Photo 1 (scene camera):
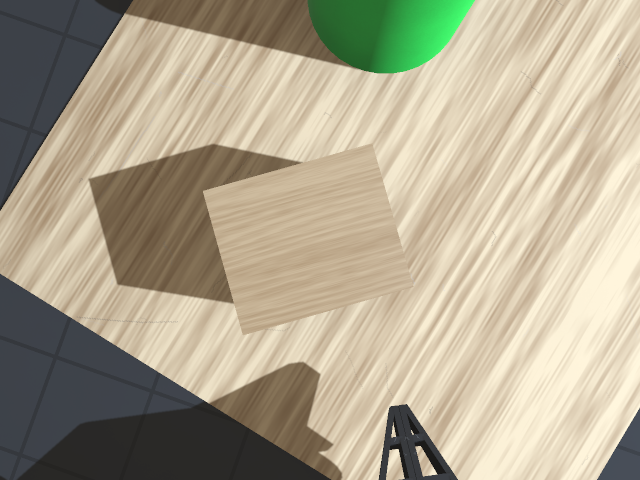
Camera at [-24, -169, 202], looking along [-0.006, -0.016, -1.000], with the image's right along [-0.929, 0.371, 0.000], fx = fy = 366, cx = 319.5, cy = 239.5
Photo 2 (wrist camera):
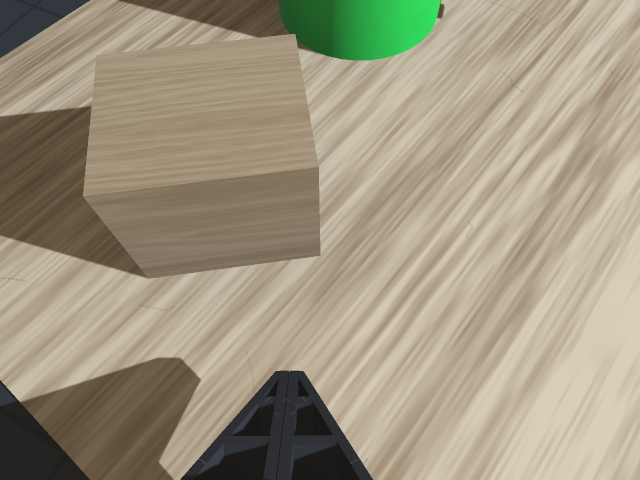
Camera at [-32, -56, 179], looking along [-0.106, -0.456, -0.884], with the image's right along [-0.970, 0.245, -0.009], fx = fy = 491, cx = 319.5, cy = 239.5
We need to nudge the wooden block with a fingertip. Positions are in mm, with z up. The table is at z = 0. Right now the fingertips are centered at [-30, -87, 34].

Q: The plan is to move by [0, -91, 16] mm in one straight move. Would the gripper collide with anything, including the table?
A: Yes
